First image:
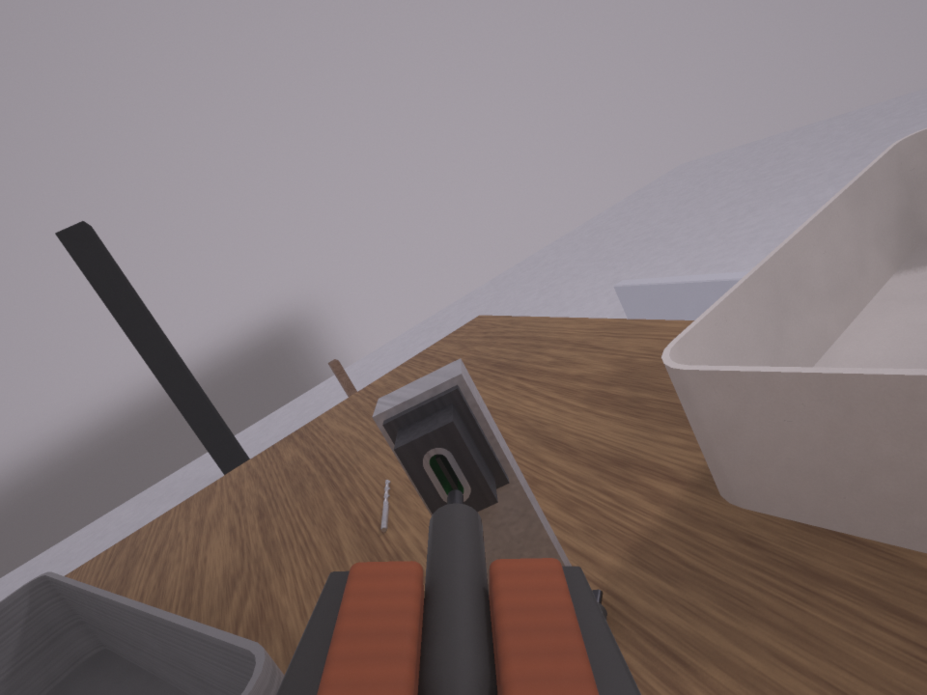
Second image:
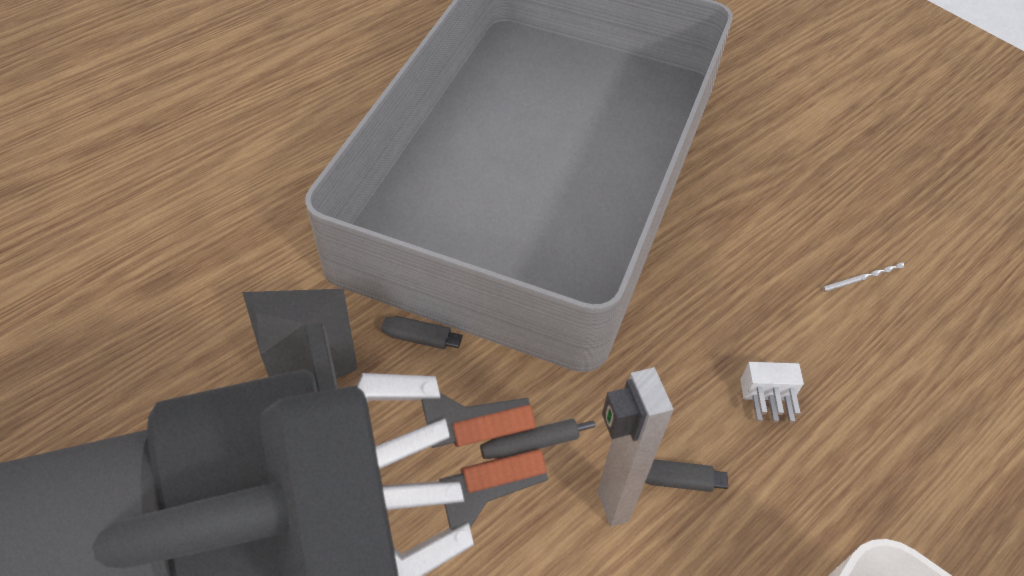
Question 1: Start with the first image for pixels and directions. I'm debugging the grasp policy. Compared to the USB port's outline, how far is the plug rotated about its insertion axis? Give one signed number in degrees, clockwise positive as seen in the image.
27°

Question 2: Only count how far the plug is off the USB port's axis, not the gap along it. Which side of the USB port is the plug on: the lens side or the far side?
the far side

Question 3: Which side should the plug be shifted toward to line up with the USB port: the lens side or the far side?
the lens side

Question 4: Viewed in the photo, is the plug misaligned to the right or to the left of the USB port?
Right

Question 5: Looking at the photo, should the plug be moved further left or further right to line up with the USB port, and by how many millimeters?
Further left, 1.4 mm

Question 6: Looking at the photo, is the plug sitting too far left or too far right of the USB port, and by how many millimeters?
Too far right, 1.4 mm
